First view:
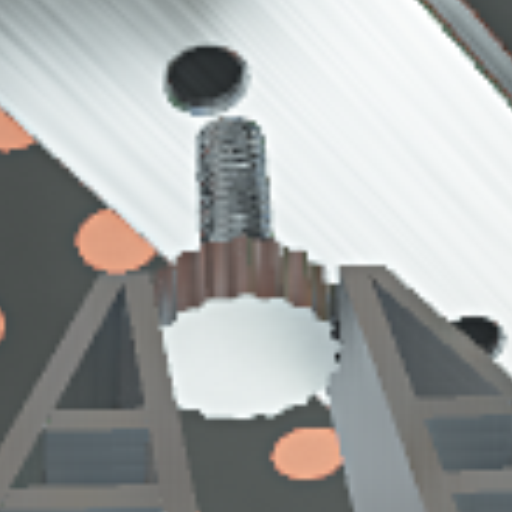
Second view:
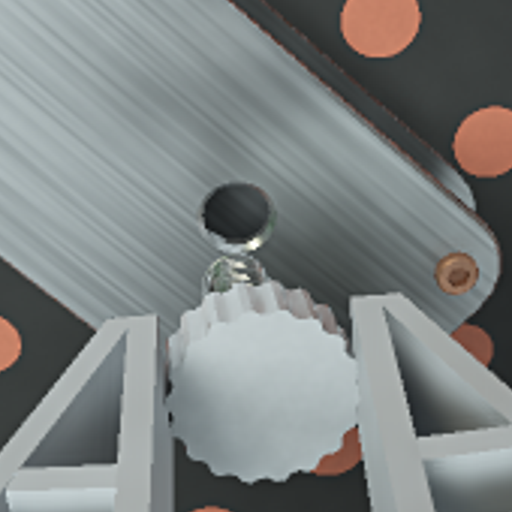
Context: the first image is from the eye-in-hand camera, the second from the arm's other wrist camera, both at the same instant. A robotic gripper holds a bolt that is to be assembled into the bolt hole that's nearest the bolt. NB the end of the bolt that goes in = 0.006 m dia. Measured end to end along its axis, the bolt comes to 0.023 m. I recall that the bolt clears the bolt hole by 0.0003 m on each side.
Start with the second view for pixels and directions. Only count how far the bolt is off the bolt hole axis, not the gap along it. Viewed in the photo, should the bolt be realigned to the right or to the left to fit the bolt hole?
Right

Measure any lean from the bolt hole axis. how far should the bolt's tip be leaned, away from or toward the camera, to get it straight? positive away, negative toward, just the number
-7.5°

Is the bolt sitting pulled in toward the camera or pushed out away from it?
Pushed out away from the camera, 1.3 mm.

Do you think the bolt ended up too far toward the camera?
No

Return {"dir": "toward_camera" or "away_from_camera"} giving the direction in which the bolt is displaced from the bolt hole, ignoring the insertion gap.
{"dir": "away_from_camera"}

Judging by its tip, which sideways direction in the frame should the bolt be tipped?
Right

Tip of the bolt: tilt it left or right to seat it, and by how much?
Right by 2.7°

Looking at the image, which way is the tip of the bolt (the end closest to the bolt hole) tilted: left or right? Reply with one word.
left
